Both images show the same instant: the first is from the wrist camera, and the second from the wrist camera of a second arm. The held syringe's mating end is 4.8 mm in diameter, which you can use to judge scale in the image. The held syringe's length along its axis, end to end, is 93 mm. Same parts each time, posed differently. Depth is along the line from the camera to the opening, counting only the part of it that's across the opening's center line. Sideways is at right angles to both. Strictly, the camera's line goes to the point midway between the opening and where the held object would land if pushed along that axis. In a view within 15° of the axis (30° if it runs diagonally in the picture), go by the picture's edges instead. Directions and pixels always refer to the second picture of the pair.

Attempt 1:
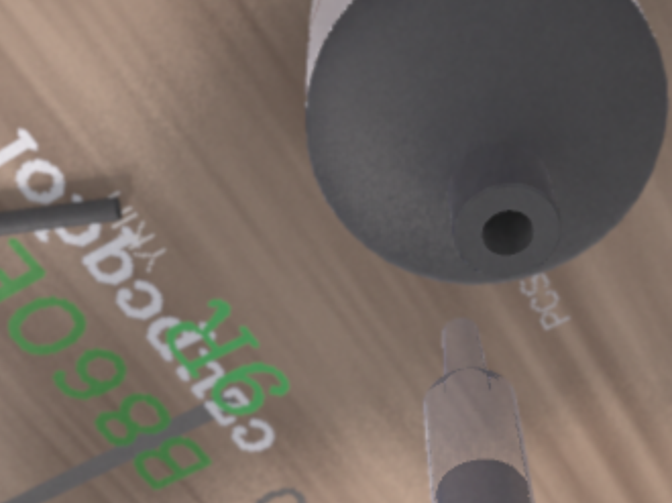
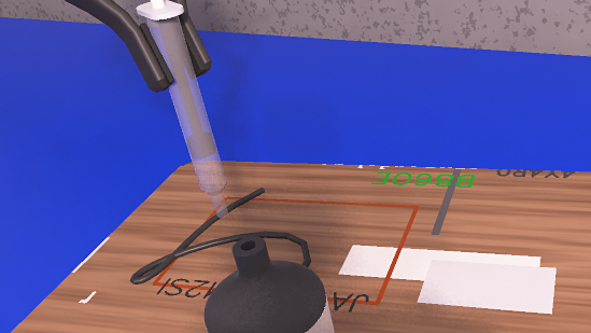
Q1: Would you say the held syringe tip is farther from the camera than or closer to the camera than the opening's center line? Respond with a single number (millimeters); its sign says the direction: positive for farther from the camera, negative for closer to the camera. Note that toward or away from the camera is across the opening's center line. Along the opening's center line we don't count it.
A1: -4.4
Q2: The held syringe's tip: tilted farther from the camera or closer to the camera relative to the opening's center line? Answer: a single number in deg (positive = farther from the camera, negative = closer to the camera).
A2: 0
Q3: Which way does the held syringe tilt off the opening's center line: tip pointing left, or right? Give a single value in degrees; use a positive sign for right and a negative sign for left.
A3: 0
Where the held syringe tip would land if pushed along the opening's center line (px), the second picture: (235, 255)
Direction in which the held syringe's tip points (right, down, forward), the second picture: [0.11, 0.83, 0.55]

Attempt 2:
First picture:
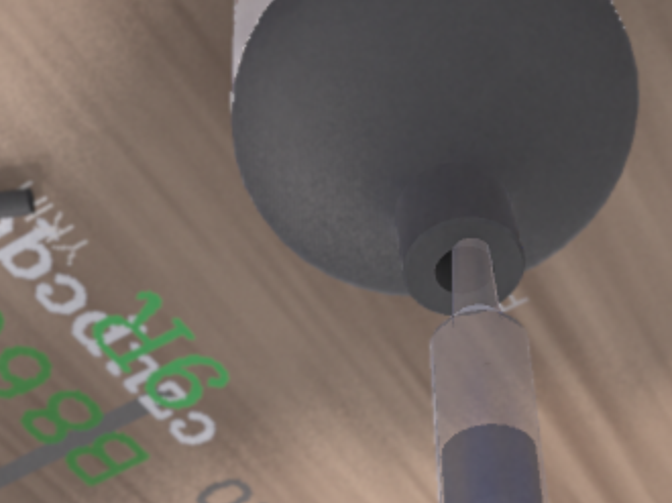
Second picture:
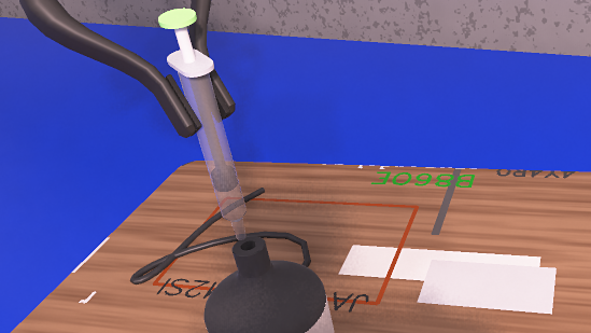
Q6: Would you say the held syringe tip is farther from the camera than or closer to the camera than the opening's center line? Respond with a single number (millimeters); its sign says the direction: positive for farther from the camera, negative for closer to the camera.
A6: 3.8
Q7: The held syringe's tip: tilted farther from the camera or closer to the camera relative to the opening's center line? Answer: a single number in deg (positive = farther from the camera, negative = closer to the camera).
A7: 8
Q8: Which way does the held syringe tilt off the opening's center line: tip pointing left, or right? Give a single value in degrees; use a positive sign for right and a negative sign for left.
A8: 0
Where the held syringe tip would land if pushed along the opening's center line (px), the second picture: (243, 241)
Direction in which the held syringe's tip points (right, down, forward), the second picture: [0.06, 0.75, 0.65]

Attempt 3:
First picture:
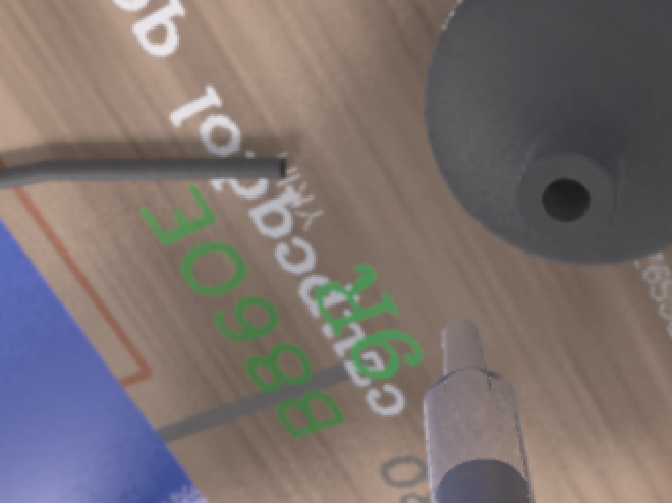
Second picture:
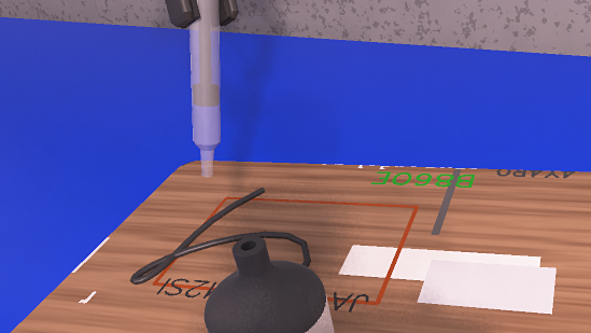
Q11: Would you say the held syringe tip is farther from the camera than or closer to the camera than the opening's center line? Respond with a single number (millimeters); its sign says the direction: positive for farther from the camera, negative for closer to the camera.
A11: -2.7
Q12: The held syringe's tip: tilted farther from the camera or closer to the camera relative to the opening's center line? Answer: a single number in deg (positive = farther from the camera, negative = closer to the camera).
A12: -5
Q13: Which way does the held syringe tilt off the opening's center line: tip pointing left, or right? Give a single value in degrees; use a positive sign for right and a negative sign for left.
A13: -14
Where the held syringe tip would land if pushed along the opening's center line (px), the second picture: (232, 254)
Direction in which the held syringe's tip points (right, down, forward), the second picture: [-0.10, 0.91, 0.41]
